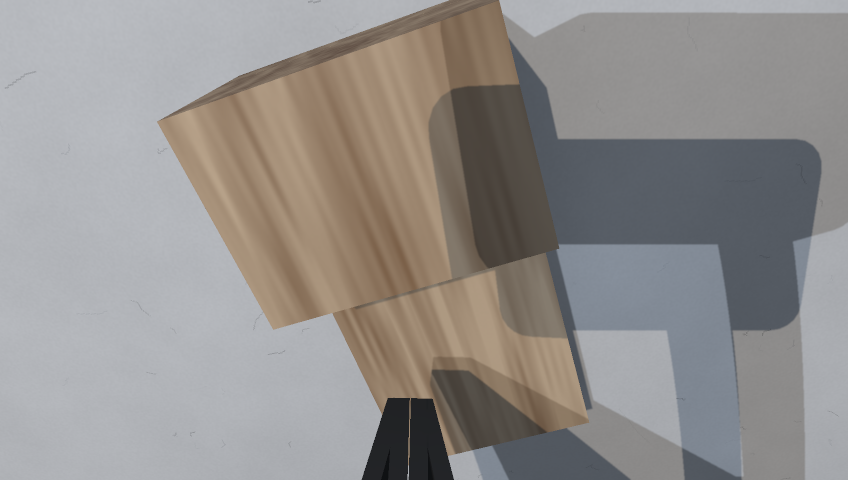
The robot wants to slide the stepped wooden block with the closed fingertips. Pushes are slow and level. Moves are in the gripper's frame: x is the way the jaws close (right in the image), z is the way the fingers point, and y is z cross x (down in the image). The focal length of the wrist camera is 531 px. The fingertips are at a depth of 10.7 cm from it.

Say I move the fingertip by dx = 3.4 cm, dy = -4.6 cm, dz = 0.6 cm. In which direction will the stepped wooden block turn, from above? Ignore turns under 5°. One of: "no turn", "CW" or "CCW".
no turn

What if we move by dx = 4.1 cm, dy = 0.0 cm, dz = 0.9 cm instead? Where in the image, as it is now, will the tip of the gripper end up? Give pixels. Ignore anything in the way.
[598, 377]

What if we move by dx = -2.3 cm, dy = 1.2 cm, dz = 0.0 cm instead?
[302, 441]

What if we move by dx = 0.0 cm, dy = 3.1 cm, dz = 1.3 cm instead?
[409, 446]
